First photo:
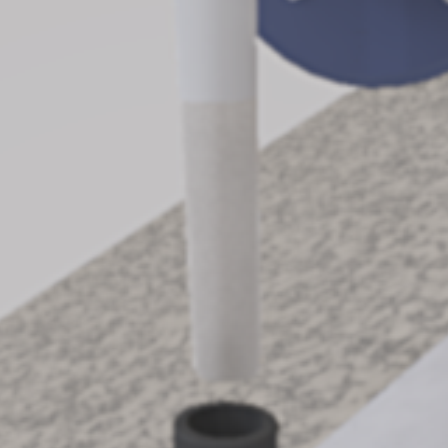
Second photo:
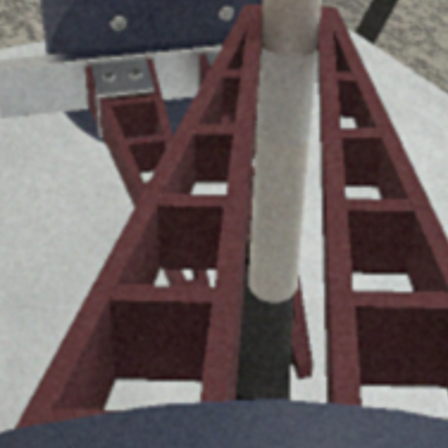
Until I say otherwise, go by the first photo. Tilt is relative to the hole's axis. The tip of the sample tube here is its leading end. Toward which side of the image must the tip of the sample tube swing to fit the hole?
Left
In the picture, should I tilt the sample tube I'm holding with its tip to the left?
Yes
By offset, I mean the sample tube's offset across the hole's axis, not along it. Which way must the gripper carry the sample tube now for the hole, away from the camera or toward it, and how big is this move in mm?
Toward the camera, 12 mm.
